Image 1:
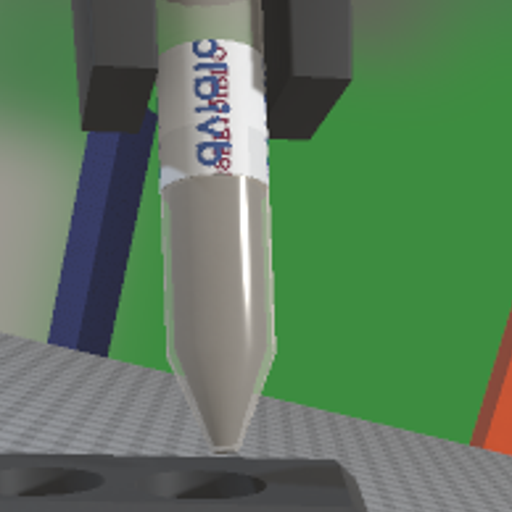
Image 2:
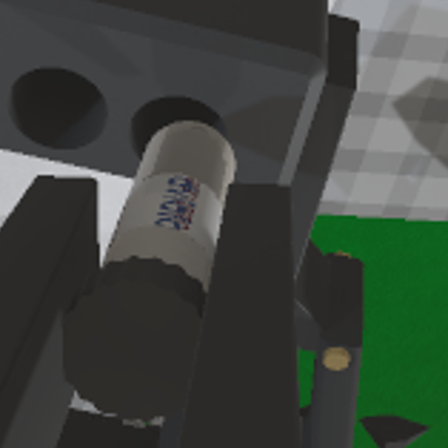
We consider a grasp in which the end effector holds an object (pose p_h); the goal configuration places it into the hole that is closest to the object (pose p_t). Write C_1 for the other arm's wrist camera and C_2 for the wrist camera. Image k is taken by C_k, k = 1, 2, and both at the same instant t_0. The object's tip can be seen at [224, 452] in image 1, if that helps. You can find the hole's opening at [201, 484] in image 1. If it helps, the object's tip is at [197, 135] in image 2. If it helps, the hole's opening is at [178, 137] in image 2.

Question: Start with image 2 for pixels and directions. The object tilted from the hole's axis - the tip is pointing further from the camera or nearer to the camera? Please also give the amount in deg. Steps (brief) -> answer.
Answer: If it were straight, the object would be seen about 38° from end-on
It's seen about 21° from end-on
Its rear end leans 38 - 21 = 17° nearer to the camera, so its tip points further from the camera
Answer: 17° further

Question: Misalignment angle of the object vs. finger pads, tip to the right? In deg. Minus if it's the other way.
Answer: 0

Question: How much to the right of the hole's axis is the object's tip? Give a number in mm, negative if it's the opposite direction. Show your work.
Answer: Tip at [197, 135], hole at [178, 137]
Gap along the axis ≈ 2.9 mm
Pushed straight in, it lands at [199, 123]
Its miss has a component of 18.5 px to the right
Scale that way ≈ 7.1 px/mm
Offset = 18.5 / 7.1 = 2.6 mm
Answer: 2.6

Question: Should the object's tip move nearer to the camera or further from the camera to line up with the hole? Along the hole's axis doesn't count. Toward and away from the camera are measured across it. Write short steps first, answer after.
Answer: Image 2: tip at [197, 135], hole at [178, 137]
Image 1: tip at [224, 452], hole at [201, 484]
Let g be the gap along the axis, d the offset away from image 2's camera, and s the offset to the right in image 2
s ≈ 2.6 mm
In image 2 it looks -0.6 mm out along the axis: 0.62 g + 0.79 d - 0.01 s = -0.6
In image 1 it looks 3.5 mm out along the axis: 0.98 g - 0.22 d = 3.5
Solving: g = 2.9 mm, d = -3.0 mm
Answer: Further
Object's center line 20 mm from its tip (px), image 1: [218, 271]
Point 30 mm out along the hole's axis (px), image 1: [203, 193]
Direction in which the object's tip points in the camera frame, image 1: [0.04, 1.00, -0.04]
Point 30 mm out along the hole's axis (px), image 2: [150, 286]
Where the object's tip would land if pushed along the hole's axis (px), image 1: [224, 478]
